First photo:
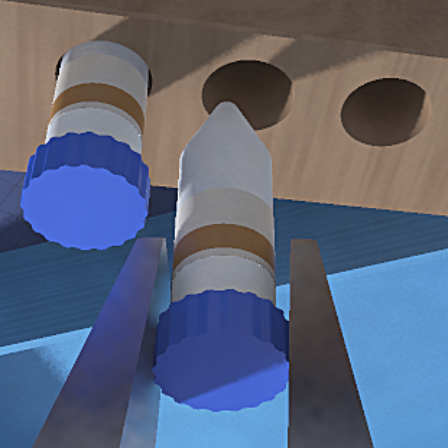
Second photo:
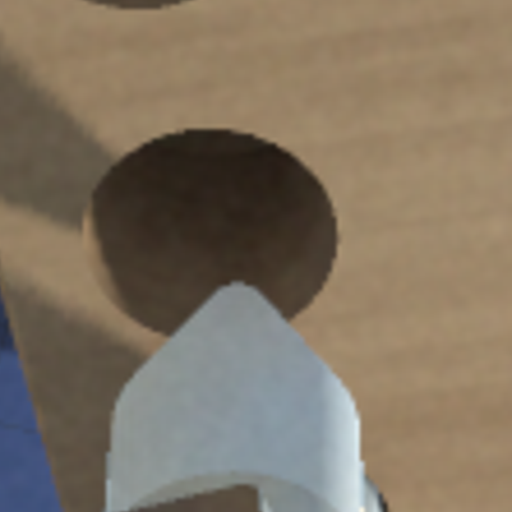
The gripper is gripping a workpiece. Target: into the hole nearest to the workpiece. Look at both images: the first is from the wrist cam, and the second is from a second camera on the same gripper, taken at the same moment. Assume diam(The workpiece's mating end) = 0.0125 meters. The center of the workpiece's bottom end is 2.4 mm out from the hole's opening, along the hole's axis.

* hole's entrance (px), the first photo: [248, 96]
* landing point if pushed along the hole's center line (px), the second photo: [237, 283]
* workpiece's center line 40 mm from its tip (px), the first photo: [223, 334]
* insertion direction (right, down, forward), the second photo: [-0.05, -0.61, 0.79]
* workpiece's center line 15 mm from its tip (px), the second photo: [234, 481]

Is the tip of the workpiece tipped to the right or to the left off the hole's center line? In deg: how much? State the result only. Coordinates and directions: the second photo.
right, 1°
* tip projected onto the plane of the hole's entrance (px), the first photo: [226, 99]
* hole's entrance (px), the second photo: [210, 238]

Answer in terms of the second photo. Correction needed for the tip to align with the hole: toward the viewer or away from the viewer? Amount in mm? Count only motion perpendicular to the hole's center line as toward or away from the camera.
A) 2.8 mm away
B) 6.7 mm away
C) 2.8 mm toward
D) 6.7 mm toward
C
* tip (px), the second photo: [237, 308]
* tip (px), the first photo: [226, 110]

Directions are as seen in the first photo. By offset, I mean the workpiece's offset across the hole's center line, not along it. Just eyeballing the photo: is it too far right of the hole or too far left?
It's too far left.

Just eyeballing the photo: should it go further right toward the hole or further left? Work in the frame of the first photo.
It should go further right.
